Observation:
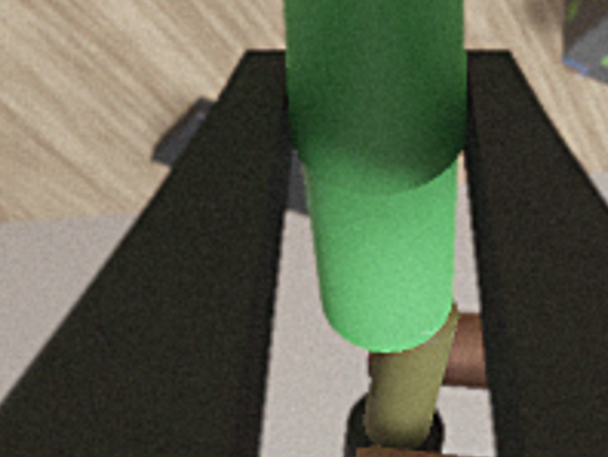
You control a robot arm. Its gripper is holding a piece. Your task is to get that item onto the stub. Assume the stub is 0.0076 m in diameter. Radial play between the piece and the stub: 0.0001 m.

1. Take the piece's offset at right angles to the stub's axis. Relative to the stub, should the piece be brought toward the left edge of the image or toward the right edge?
It should be brought toward the right edge.
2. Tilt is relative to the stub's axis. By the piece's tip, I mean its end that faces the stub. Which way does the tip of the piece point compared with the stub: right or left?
Right
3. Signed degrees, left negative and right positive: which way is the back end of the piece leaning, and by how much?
-5.9°
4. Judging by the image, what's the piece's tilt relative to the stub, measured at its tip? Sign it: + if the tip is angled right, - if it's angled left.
5.9°
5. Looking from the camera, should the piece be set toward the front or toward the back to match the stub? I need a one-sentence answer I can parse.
It should be set toward the back.
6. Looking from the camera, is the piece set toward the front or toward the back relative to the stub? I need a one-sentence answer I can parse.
It is set toward the front.
